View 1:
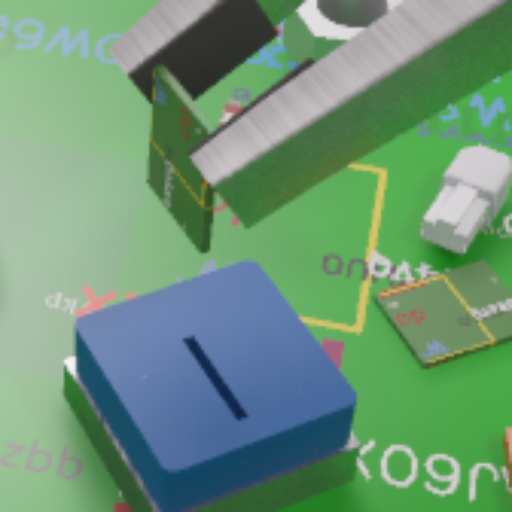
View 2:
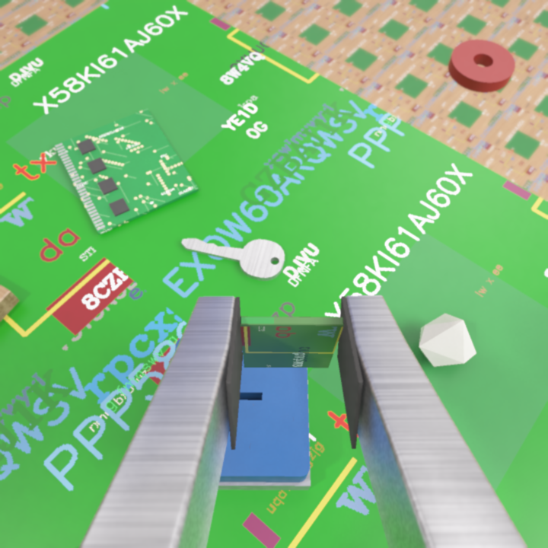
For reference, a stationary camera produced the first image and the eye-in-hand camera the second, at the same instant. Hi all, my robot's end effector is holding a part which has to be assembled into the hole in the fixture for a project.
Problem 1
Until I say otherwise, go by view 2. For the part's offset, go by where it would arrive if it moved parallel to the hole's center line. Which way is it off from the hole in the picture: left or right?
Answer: Right
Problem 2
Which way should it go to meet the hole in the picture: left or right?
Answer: Left
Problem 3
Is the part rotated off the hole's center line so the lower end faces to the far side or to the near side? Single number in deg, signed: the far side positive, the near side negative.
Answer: 1
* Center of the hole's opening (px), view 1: (214, 377)
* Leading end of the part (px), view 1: (177, 216)
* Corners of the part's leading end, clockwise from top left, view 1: (146, 183), (155, 180), (209, 252), (200, 255)
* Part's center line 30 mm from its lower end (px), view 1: (186, 107)
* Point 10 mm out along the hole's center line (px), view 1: (218, 345)
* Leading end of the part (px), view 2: (286, 364)
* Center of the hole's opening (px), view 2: (225, 396)
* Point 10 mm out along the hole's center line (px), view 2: (223, 387)
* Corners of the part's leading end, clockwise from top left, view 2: (244, 360), (327, 361), (328, 368), (244, 367)
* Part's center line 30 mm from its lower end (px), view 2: (291, 323)
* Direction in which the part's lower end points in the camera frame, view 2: [-0.02, 0.46, 0.89]
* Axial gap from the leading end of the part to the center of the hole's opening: 30.6 mm
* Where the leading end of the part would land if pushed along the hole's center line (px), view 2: (283, 394)
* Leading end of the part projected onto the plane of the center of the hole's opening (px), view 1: (170, 315)
